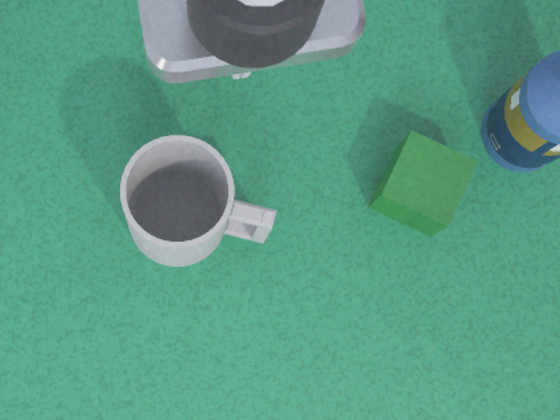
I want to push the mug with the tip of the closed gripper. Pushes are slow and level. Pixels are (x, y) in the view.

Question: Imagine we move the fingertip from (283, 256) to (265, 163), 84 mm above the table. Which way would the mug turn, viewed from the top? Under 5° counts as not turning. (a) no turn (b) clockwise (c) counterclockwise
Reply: c
